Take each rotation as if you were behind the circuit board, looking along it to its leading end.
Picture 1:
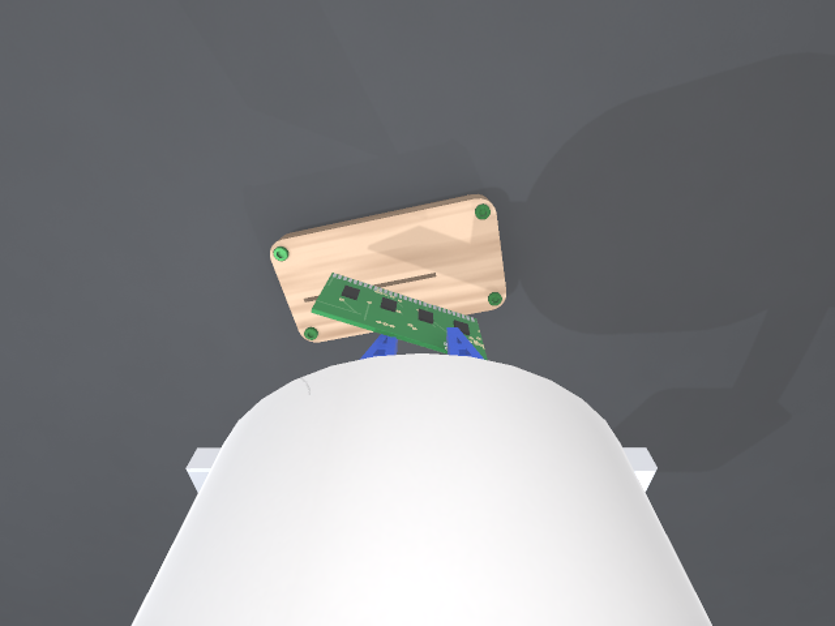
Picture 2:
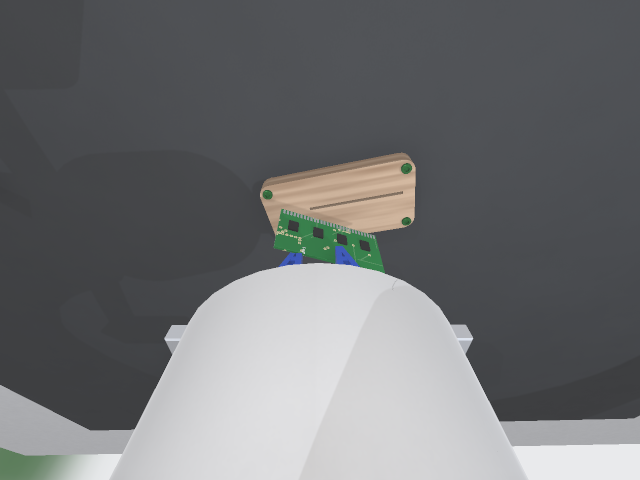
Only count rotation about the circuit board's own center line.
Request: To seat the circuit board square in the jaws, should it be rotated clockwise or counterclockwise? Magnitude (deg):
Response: 19° counterclockwise
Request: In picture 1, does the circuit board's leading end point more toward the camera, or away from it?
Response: Away
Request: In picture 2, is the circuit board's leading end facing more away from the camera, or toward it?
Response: Away
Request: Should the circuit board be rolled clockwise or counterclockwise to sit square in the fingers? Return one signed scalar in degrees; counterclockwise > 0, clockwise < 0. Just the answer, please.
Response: +19
